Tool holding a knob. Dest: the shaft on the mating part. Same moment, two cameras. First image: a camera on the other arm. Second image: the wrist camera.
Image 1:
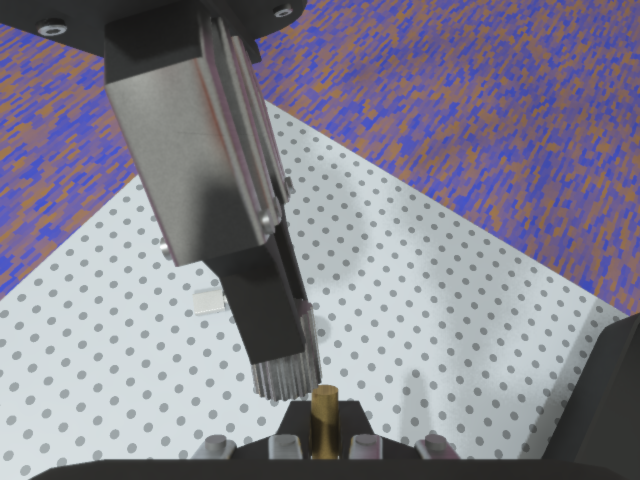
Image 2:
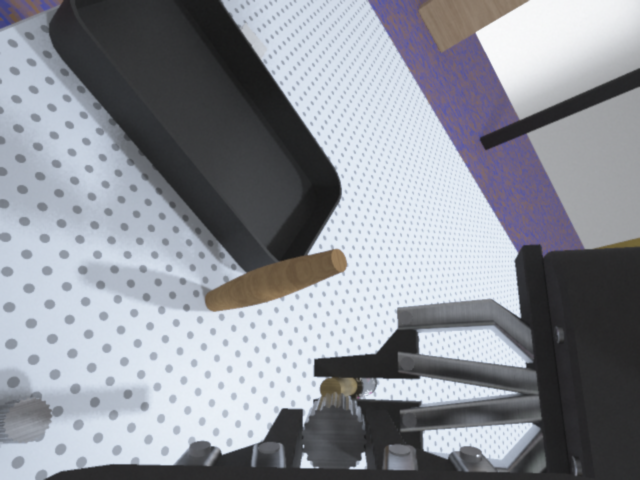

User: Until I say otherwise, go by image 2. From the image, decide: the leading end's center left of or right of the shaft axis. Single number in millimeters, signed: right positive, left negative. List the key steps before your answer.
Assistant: Leading end at [335, 421], shaft at [330, 389]
Gap along the axis ≈ 3.0 mm
Pushed straight on, it lands at [337, 420]
Its miss has a component of 6.7 px right
Scale that way ≈ 2.97 px/mm
Offset = 6.7 / 2.97 = 2.3 mm
Answer: +2.3
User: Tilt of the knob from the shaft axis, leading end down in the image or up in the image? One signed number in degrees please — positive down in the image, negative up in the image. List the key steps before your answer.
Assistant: Leading end at [335, 421]
20 mm back along its center line: [333, 439]
If it were straight, that would be at [322, 429]
The difference has a component of 9.7 px down in the image
At about 3.9 px/mm, that's 9.7 / 3.9 = 2.5 mm
Its tail end leans asin(2.5 / 20) = 7° that way, so its leading end points up in the image
Answer: -7
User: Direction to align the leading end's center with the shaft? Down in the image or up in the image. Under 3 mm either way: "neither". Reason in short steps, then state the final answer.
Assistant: Leading end at [335, 421], shaft at [330, 389]
Gap along the axis ≈ 3.0 mm
Pushed straight on, it lands at [337, 420]
Its miss has a component of 31.2 px down in the image
Scale that way ≈ 3.21 px/mm
Offset = 31.2 / 3.21 = 9.7 mm
Answer: up
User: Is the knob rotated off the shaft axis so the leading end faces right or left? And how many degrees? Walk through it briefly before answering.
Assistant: Leading end at [335, 421]
20 mm back along its center line: [333, 439]
If it were straight, that would be at [322, 429]
The difference has a component of 11.2 px right
At about 3.53 px/mm, that's 11.2 / 3.53 = 3.2 mm
Its tail end leans asin(3.2 / 20) = 9° that way, so its leading end points left
Answer: left, 9 deg
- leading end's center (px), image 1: [288, 382]
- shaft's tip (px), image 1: [324, 389]
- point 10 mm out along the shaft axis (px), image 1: [324, 353]
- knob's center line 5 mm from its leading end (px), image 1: [286, 365]
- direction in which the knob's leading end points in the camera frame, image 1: [0.13, 0.97, 0.21]
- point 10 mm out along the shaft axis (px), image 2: [324, 390]
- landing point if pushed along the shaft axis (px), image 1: [288, 393]
